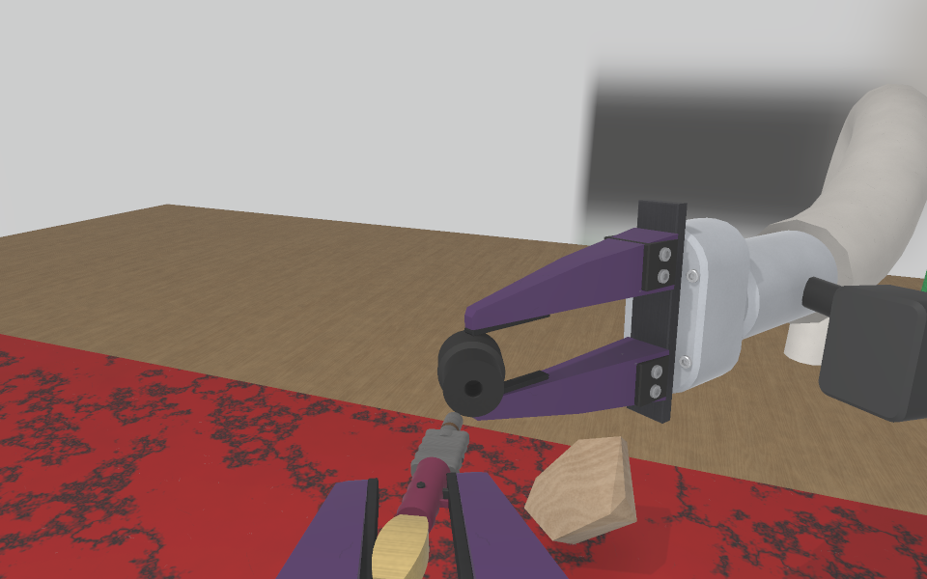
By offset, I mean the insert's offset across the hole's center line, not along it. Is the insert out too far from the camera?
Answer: No

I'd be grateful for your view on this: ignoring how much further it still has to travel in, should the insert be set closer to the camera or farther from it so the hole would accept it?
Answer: farther

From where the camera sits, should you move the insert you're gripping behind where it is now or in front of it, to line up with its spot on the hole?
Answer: Behind

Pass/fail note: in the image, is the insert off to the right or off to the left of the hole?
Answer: Off to the left

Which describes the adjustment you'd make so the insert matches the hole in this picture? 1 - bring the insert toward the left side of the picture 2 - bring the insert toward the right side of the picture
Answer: 2

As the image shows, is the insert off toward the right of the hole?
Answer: No

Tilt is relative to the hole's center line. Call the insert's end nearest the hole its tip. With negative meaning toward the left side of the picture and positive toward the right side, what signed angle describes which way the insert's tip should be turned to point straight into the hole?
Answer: -11°

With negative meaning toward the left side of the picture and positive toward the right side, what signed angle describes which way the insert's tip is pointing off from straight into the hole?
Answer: +11°
